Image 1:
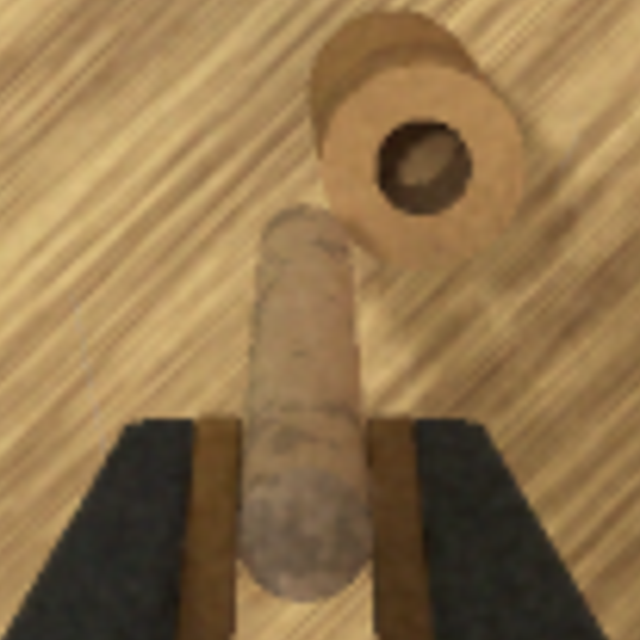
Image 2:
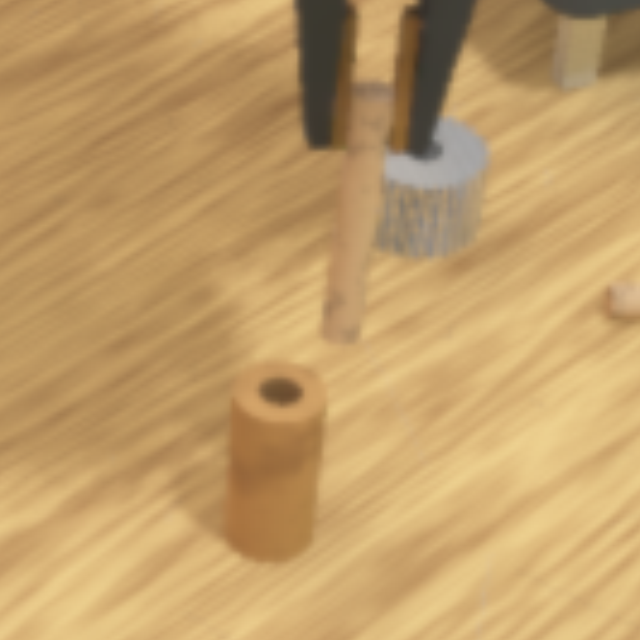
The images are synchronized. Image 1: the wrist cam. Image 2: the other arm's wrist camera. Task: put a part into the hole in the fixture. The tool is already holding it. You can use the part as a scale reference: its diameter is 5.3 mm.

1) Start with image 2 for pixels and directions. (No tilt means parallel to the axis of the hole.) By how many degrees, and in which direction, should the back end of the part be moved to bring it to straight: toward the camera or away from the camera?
3°, toward the camera
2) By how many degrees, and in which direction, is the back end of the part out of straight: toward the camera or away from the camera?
3°, away from the camera
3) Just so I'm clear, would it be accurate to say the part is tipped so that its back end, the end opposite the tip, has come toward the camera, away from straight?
No
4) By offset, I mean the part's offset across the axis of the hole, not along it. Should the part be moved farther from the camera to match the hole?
No
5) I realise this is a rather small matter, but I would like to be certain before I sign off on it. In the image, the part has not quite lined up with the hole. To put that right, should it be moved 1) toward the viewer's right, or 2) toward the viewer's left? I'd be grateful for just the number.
2
